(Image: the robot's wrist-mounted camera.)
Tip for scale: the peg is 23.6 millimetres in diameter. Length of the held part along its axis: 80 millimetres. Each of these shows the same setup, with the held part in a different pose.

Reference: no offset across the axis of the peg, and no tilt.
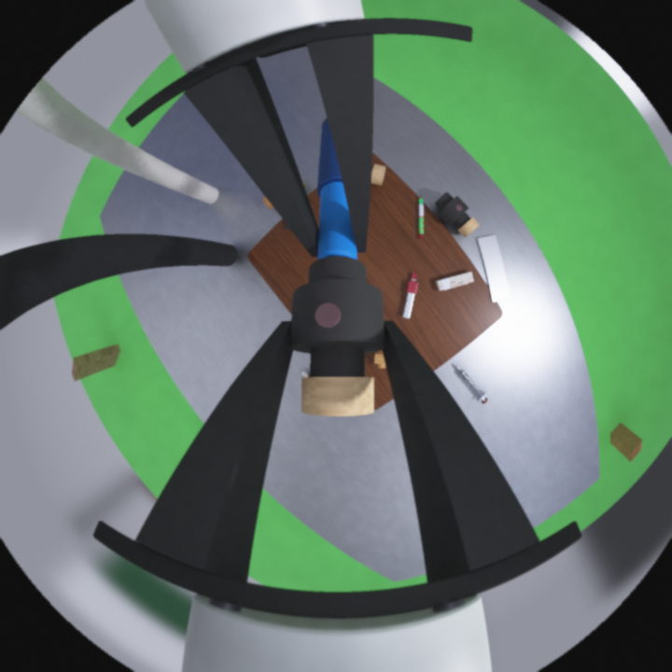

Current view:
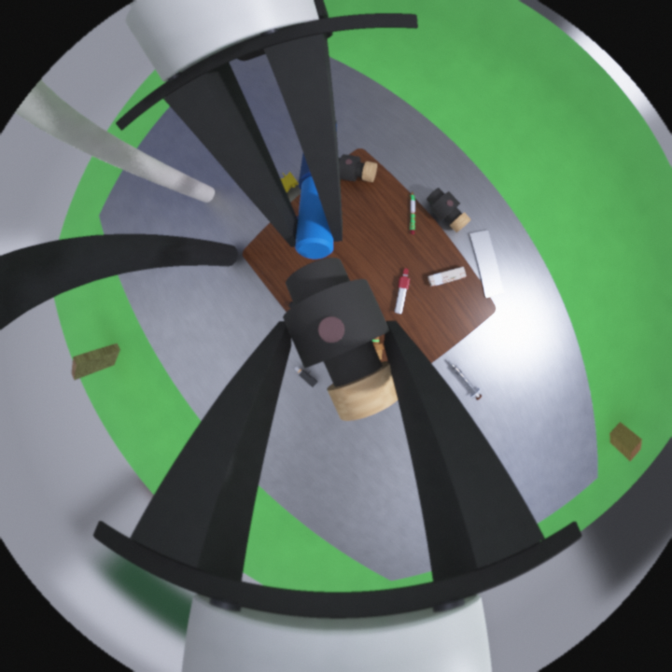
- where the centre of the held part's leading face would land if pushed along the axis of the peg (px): [314, 245]

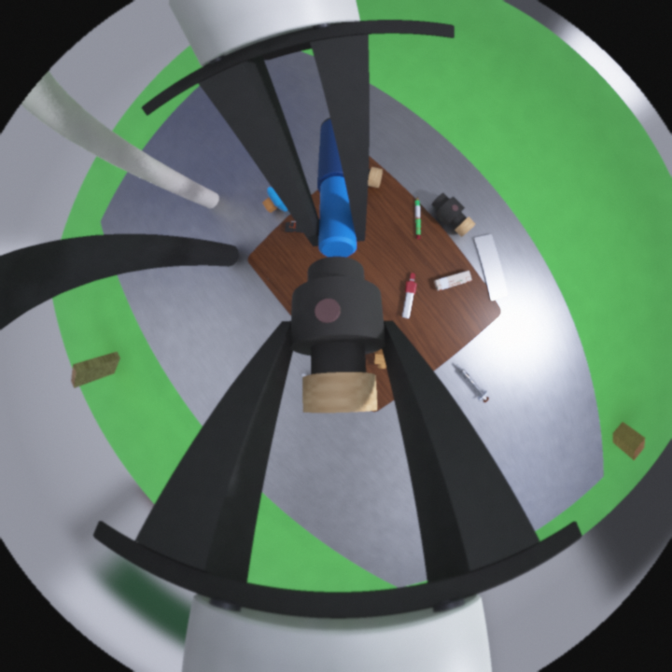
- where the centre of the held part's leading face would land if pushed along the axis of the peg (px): [335, 252]

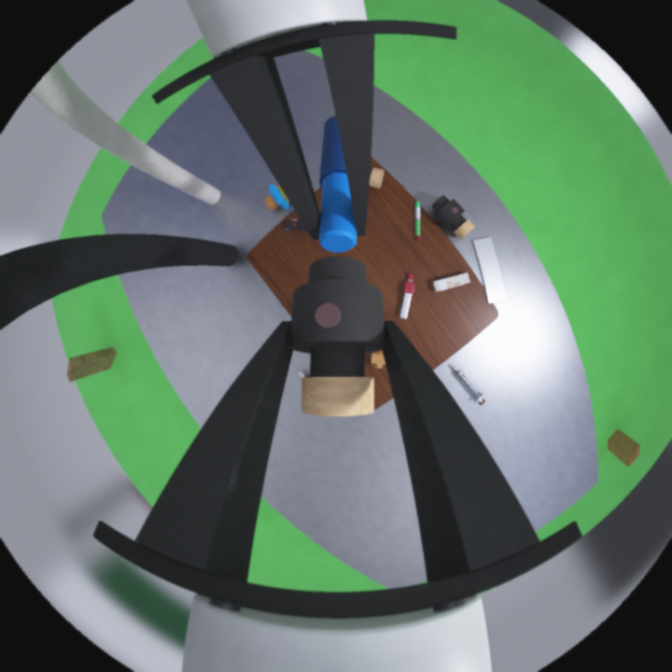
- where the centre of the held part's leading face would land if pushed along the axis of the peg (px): [337, 243]

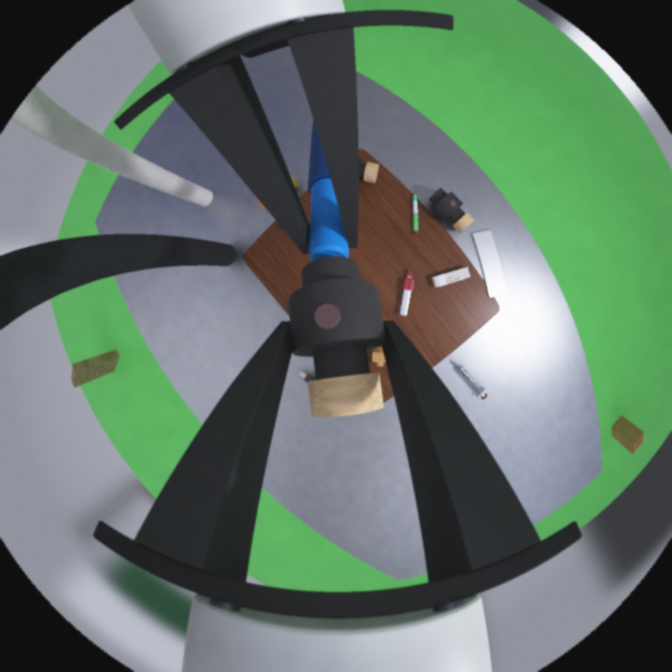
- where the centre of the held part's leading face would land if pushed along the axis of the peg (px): [329, 260]

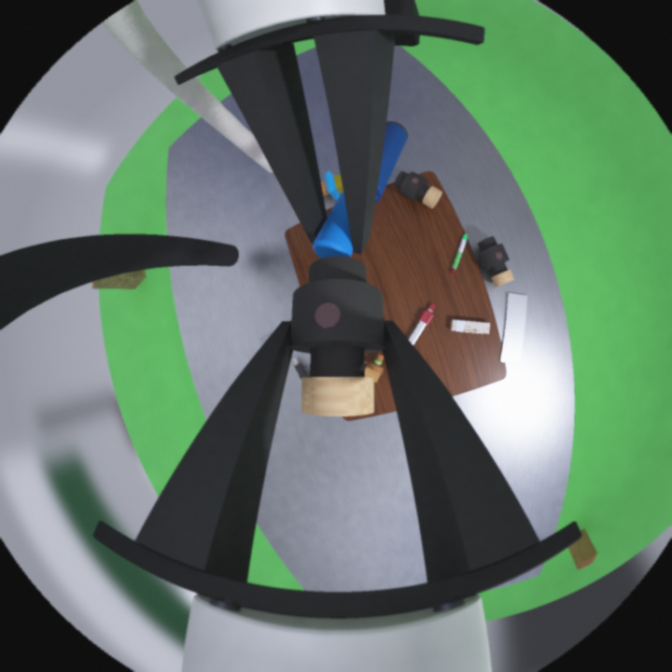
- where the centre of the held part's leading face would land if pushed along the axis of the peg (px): [341, 260]

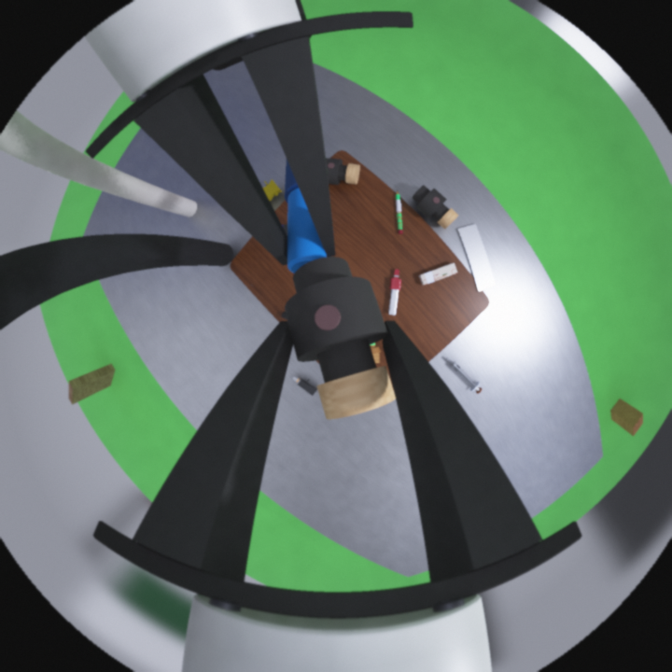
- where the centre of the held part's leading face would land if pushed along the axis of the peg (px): [320, 267]
